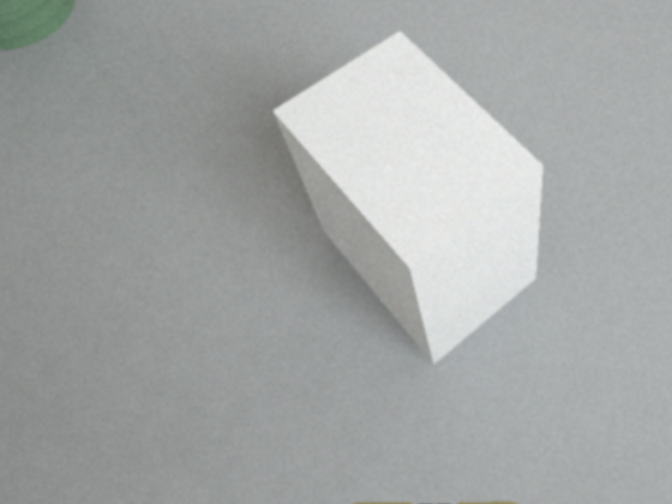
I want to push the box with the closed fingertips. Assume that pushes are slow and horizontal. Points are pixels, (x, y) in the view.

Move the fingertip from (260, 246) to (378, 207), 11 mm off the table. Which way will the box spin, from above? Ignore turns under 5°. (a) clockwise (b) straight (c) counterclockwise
a
